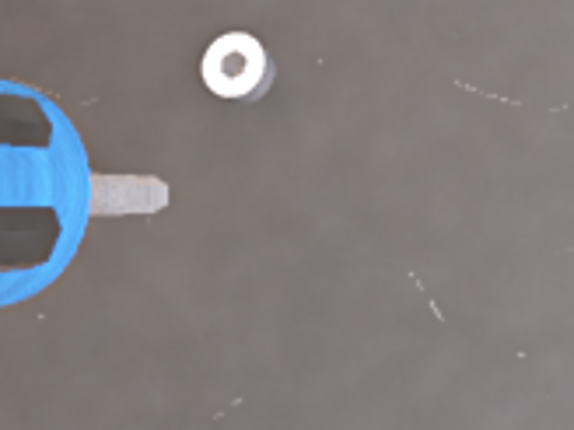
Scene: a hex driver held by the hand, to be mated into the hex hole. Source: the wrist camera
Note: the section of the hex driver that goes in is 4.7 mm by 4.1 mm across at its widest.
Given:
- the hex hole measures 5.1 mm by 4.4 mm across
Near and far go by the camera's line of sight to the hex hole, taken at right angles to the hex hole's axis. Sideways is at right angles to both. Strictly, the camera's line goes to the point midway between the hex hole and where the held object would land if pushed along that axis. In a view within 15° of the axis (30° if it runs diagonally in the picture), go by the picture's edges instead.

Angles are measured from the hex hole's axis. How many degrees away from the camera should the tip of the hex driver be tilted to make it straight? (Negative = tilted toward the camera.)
-7.7°
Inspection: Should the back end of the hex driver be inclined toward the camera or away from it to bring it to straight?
The back end should be inclined 7.7° away from the camera.
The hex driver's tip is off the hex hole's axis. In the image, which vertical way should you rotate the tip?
Down
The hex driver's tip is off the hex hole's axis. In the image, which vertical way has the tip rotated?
Up
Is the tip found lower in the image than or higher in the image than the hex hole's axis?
Lower
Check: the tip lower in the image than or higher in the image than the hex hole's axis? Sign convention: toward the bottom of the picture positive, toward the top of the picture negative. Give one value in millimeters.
+20
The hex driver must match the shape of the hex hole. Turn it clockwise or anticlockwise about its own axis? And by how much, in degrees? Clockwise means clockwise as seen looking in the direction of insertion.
Can't tell exactly from this view: probably between 6.0° clockwise and 22.0° anticlockwise. A closer look or another angle would help.
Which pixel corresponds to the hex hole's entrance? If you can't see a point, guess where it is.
[233, 64]
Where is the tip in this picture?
[154, 194]
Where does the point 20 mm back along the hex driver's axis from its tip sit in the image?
[81, 194]
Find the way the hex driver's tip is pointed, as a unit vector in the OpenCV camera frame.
[0.27, 0.09, 0.96]
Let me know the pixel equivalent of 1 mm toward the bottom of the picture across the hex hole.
7.2
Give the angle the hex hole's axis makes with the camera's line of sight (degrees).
28.9
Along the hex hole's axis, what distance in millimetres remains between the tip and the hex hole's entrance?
12 mm
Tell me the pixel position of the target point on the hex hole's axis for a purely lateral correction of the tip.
[196, 39]
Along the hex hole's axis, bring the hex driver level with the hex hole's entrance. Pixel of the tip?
[194, 211]
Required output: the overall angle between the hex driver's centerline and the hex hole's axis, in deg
10.8
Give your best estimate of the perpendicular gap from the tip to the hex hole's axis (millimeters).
21
